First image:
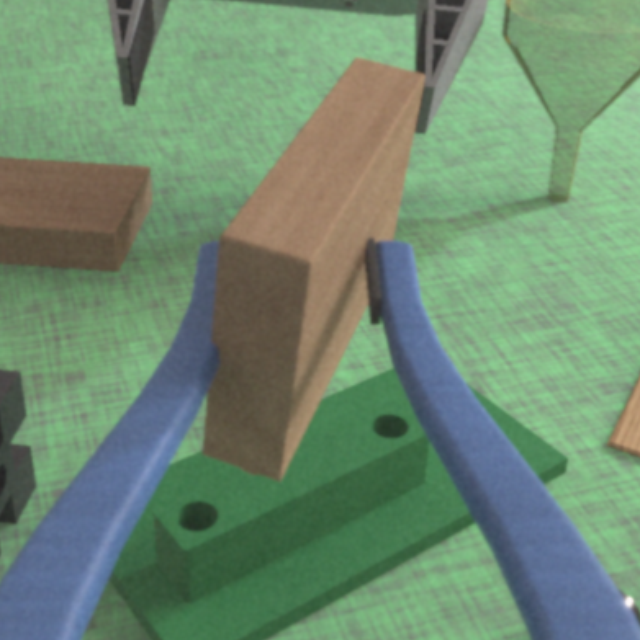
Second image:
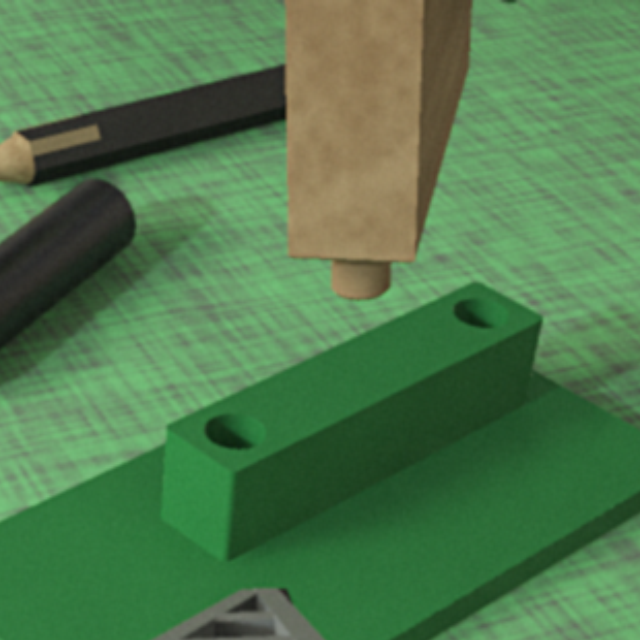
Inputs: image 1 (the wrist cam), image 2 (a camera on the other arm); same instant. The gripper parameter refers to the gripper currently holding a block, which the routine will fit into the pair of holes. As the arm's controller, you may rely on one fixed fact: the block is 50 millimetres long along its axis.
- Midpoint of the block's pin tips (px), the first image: (302, 376)
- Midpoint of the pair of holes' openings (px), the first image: (299, 468)
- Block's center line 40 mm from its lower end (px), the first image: (329, 195)
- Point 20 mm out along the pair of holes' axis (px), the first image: (301, 385)
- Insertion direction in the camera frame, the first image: [-0.02, 0.87, 0.49]
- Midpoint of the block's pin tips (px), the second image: (386, 211)
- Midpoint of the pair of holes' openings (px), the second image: (364, 369)
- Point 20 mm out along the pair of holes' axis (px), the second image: (385, 223)
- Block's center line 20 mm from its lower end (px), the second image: (390, 37)
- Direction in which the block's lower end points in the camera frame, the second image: [0.05, 0.79, 0.61]
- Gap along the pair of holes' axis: 2.17 cm
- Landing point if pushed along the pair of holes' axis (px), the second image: (363, 370)
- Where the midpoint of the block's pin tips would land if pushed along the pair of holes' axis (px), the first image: (299, 467)
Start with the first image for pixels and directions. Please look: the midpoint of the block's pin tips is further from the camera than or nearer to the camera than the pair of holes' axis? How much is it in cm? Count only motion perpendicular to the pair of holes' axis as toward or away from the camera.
Further, 0.02 cm
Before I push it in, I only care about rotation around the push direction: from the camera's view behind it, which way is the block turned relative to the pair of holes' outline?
Counterclockwise
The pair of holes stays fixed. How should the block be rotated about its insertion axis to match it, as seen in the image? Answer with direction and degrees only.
clockwise 35.5 degrees
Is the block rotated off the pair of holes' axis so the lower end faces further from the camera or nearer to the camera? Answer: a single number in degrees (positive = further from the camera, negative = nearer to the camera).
6.6
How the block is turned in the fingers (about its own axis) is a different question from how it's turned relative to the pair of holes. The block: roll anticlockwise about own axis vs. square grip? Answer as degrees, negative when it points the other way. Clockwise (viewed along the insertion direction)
-19.5
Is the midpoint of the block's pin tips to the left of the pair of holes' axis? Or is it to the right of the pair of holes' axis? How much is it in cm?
Right, 0.01 cm
